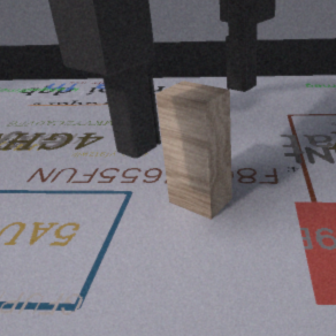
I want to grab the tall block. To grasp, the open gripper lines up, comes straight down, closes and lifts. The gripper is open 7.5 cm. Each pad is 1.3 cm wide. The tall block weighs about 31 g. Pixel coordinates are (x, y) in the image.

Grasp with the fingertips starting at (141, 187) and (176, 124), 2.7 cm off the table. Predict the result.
A finger catches its edge, and pushes it aside.
